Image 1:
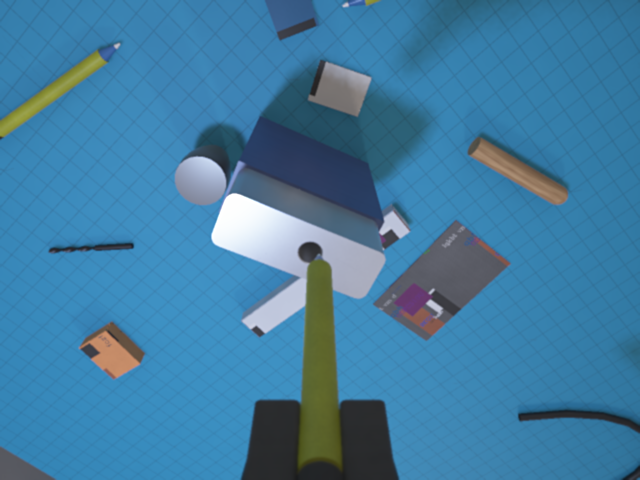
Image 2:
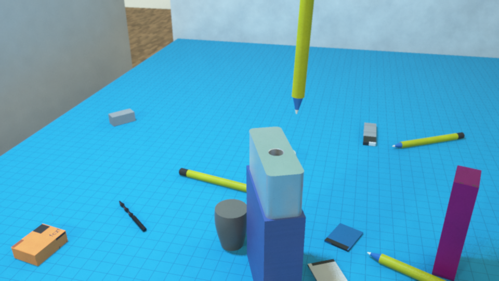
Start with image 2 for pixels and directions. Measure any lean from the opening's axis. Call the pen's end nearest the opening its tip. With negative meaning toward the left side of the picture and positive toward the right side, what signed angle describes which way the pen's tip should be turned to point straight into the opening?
+2°

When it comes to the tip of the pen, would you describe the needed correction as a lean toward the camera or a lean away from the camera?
Away

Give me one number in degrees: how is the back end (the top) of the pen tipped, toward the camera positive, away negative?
-2°

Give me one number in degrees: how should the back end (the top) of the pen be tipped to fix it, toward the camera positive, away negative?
+2°

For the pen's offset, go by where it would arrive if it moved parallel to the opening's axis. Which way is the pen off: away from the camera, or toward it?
away

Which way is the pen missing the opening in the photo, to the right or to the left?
It's missing it to the right.

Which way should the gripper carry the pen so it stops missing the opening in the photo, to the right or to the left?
It should carry it to the left.

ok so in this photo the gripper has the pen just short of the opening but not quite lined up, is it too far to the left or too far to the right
too far to the right
